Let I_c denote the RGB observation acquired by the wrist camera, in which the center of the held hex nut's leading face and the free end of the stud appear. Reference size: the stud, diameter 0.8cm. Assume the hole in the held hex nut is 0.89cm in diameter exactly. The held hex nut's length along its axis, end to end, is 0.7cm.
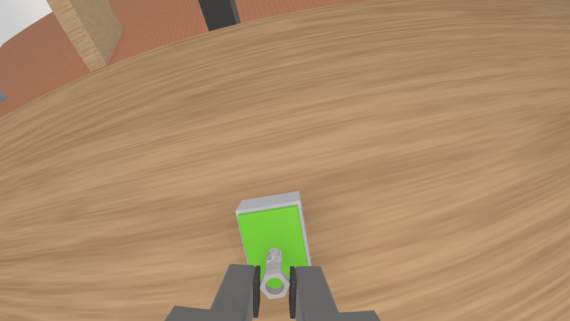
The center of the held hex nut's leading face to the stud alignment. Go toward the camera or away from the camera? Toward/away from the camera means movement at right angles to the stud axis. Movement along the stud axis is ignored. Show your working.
Leading end at x=274, y=280, stud at x=273, y=266
Gap along the axis ≈ 1.3 mm
Pushed straight on, it lands at x=275, y=279
Its miss has a component of 12.4 px away from the camera
Scale that way ≈ 1.75 px/mm
Offset = 12.4 / 1.75 = 7.1 mm
Final answer: toward
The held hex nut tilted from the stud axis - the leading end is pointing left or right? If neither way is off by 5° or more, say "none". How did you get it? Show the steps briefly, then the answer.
Leading end at x=274, y=280
10 mm back along its center line: x=274, y=289
If it were straight, that would be at x=273, y=291
The difference has a component of 0.8 px right
At about 2.17 px/mm, that's 0.8 / 2.17 = 0.4 mm
Its back end leans asin(0.4 / 10) = 2° that way, so its leading end points left
Final answer: none
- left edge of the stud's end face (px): x=265, y=265
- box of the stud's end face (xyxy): [265, 259, 281, 273]
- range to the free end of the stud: 15.1 cm
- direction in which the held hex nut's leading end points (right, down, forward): [-0.02, -0.02, 1.00]
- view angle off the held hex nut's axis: 24°
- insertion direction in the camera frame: [0.03, -0.12, 0.99]
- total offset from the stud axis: 7.3 mm
